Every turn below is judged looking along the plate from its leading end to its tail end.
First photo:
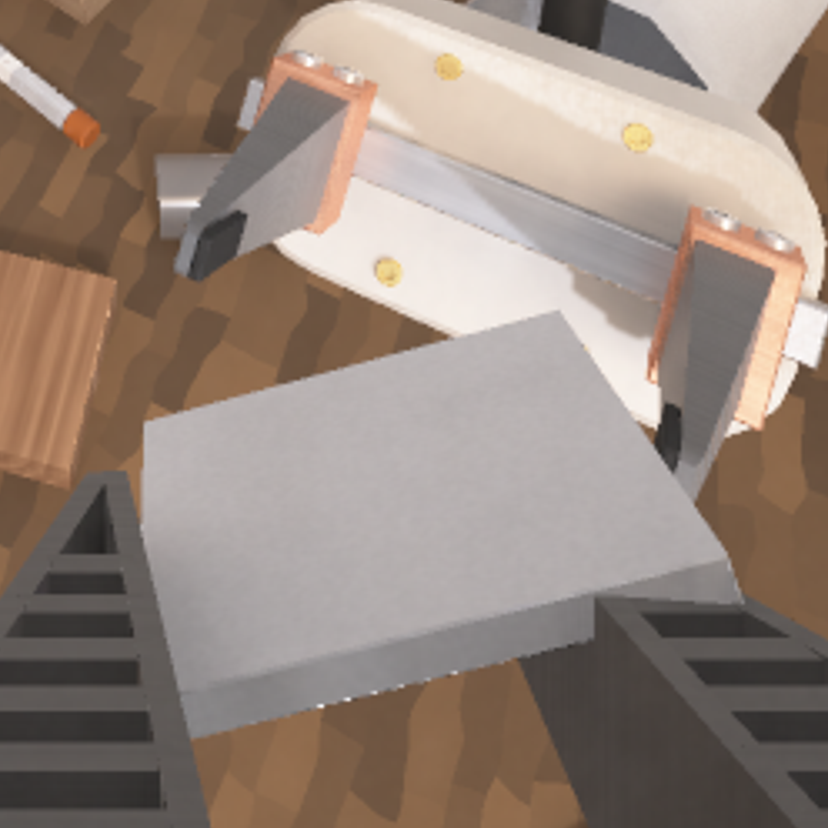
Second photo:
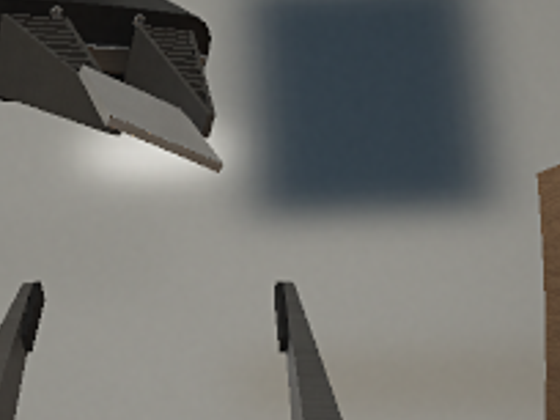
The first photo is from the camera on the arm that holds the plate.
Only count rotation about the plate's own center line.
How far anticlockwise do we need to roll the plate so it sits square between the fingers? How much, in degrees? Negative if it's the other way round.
18
